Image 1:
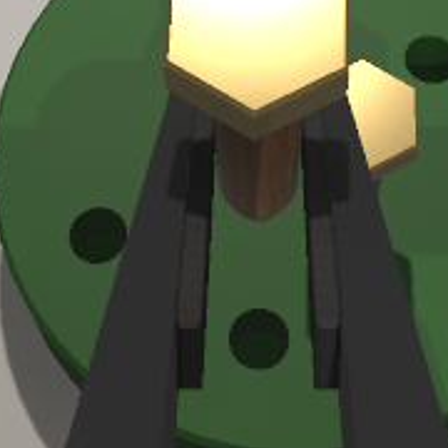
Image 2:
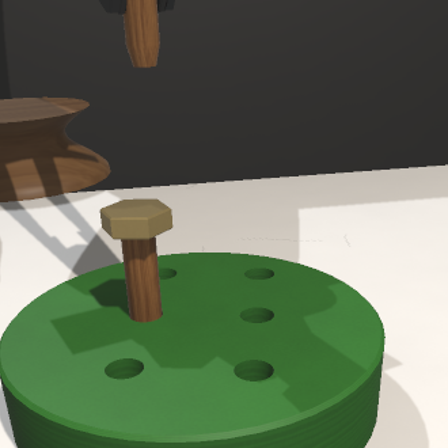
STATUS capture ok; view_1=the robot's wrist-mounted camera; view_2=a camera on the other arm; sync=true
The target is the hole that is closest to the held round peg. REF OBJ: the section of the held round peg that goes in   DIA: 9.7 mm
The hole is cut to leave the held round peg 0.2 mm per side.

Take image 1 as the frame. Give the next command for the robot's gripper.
It's lined up and straight, so guide it straight in.
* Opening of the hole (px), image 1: (259, 338)
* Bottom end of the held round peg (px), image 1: (258, 195)
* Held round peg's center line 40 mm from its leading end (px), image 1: (258, 49)
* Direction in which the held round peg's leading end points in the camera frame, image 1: [0.00, 0.55, 0.83]
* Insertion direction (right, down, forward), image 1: [0.00, 0.55, 0.83]
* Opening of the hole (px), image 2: (162, 273)
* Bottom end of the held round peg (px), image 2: (144, 66)
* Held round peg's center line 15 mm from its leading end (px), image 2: (139, 8)
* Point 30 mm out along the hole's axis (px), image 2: (154, 186)
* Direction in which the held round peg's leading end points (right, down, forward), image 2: [0.04, 0.88, 0.47]
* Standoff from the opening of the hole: 65.7 mm
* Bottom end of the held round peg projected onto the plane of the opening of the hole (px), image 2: (162, 273)
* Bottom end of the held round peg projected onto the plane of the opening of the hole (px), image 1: (259, 338)
